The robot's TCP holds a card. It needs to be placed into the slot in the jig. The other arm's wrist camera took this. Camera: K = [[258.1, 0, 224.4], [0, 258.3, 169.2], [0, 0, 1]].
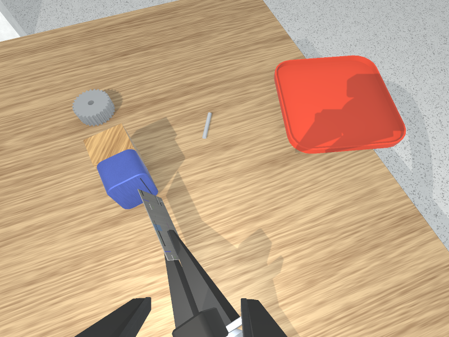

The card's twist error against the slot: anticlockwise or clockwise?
The twist error is anticlockwise.

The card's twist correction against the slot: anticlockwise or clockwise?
The twist correction is clockwise.

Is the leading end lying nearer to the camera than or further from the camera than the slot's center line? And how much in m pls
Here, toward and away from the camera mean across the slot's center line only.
Unclear from this view: probably between 0.0050 m nearer and 0.0060 m further. A closer look or another angle would help.

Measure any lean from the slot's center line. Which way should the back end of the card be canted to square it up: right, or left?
It should be canted right.

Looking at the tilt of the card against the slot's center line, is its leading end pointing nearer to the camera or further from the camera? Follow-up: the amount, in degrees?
nearer, 2°

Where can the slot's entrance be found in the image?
(147, 187)

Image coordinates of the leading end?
(150, 193)

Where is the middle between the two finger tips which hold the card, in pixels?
(167, 232)

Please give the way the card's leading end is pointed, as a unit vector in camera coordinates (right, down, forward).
[-0.48, -0.79, 0.38]

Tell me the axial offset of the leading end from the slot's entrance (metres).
0.0098 m

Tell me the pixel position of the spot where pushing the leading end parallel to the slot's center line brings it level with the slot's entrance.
(147, 187)

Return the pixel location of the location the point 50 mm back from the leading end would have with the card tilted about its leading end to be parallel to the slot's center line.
(167, 229)
